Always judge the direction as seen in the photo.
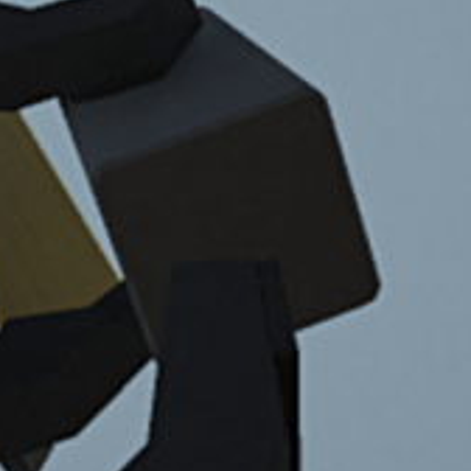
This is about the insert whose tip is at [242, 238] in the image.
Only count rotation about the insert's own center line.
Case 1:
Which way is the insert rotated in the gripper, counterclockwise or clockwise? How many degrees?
clockwise, 8°
